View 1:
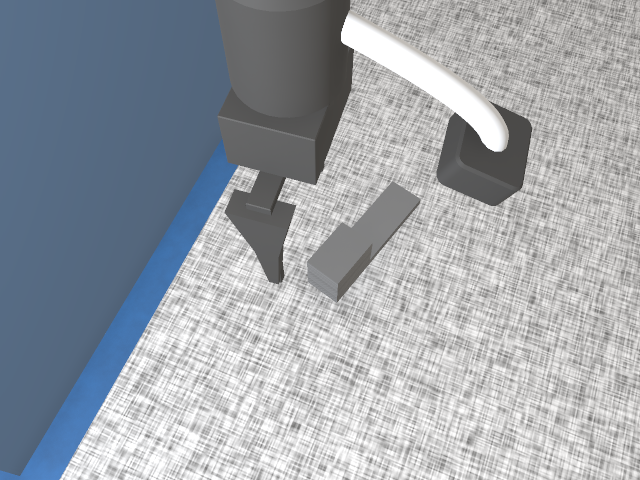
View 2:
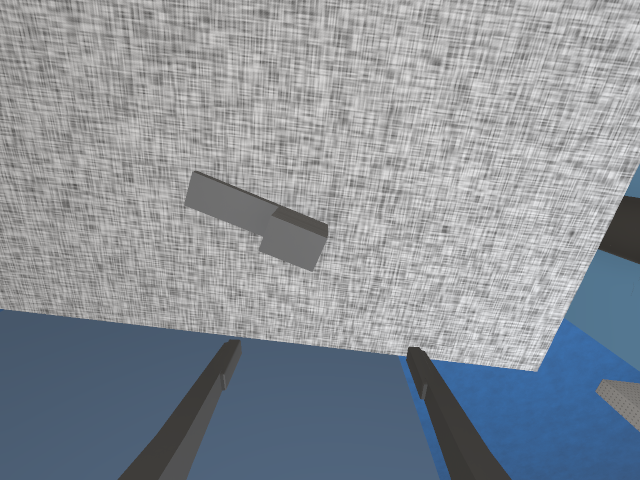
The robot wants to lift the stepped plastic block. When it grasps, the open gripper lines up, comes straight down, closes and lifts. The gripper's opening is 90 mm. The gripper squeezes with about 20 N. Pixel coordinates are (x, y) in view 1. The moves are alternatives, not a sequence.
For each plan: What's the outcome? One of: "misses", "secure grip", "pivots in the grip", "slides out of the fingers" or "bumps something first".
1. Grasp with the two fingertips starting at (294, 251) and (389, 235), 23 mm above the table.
slides out of the fingers
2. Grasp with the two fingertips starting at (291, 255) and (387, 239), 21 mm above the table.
slides out of the fingers
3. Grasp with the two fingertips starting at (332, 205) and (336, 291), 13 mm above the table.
bumps something first
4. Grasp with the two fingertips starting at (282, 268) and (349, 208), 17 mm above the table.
misses
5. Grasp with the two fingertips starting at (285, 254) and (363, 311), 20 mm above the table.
secure grip
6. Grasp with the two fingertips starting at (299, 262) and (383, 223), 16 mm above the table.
slides out of the fingers
